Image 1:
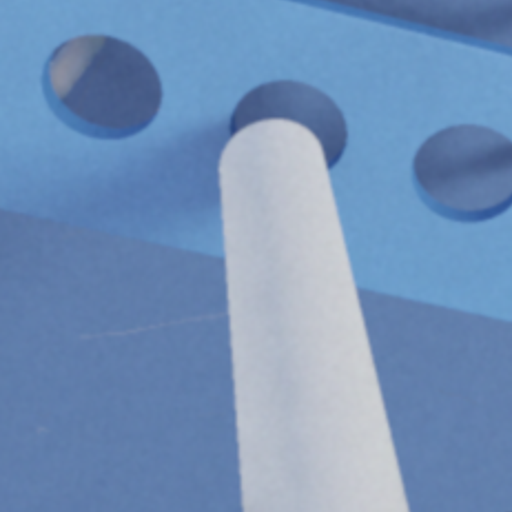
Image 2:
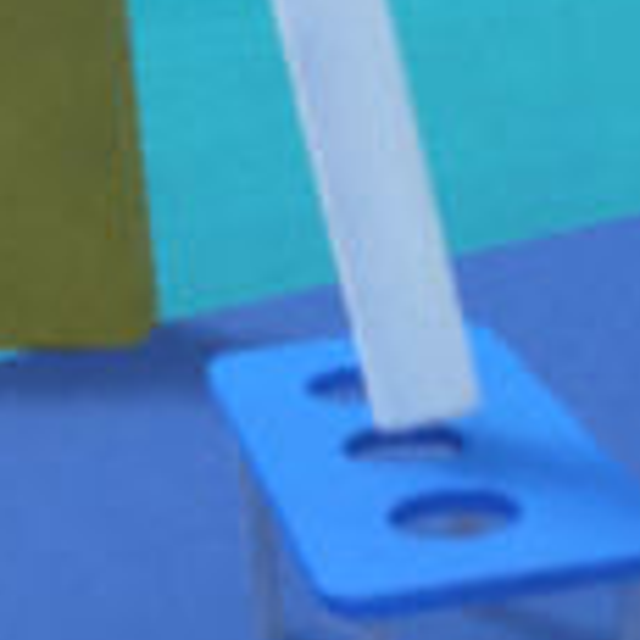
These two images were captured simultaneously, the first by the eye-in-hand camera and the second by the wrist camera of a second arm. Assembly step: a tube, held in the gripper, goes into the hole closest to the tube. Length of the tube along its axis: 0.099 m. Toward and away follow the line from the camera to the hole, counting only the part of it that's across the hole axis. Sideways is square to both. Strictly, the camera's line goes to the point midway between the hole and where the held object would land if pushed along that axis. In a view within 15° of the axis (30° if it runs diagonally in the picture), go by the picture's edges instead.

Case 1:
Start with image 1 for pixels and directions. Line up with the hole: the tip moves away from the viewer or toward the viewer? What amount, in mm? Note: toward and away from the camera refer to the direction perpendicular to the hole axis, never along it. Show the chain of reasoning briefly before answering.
Image 1: tip at [271, 162], hole at [288, 131]
Image 2: tip at [430, 419], hole at [404, 443]
Let g be the gap along the axis, d the offset away from image 1's camera, and s the offset to the right in image 1
s ≈ -0.8 mm
In image 1 it looks 4.6 mm out along the axis: 0.53 g + 0.85 d = 4.6
In image 2 it looks 2.8 mm out along the axis: 0.94 g + 0.04 d + 0.34 s = 2.8
Solving: g = 3.1 mm, d = 3.5 mm
=> Toward, 3.5 mm
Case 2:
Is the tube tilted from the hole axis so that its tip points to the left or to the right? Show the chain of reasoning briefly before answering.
Tip at [271, 162]
50 mm back along its center line: [307, 394]
If it were straight, that would be at [173, 429]
The difference has a component of 113.8 px to the right
At about 10.08 px/mm, that's 113.8 / 10.08 = 11.3 mm
Its back end leans asin(11.3 / 50) = 13° that way, so its tip points to the left
=> Left
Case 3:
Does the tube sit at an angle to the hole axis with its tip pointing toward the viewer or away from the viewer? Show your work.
Tip at [271, 162]
50 mm back along its center line: [307, 394]
If it were straight, that would be at [173, 429]
The difference has a component of 57.6 px toward the viewer
At about 7.89 px/mm, that's 57.6 / 7.89 = 7.3 mm
Its back end leans asin(7.3 / 50) = 8° that way, so its tip points away from the viewer
=> Away
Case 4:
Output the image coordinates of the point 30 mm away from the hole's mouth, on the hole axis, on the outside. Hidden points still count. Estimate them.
[241, 263]
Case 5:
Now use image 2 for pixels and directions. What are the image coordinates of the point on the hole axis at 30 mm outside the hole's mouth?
[390, 219]
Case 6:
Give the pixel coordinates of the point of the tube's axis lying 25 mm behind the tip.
[385, 231]
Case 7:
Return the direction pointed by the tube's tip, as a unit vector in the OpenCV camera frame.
[0.23, 0.96, 0.13]
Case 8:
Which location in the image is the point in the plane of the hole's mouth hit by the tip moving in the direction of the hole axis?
[431, 442]
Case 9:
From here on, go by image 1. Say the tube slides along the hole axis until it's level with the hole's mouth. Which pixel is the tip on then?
[276, 150]
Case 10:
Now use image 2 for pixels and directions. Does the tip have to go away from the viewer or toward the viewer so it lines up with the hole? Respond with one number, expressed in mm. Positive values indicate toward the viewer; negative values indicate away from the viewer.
-0.4
